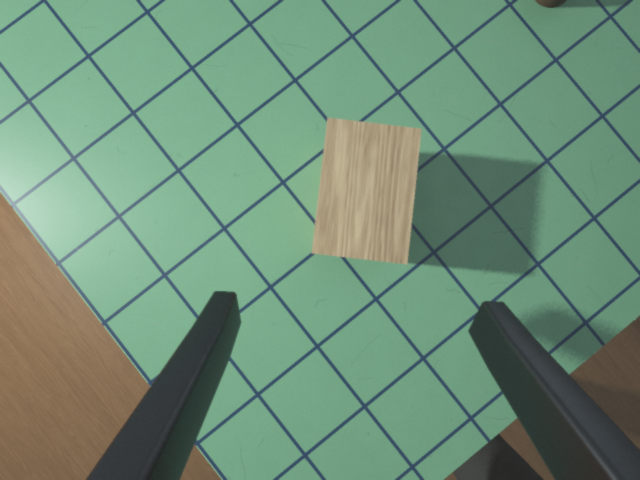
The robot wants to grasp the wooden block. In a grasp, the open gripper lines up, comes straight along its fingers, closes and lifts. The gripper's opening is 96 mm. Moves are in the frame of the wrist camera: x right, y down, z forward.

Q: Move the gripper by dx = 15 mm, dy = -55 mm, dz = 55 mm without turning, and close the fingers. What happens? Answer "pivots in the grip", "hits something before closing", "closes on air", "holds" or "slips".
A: holds
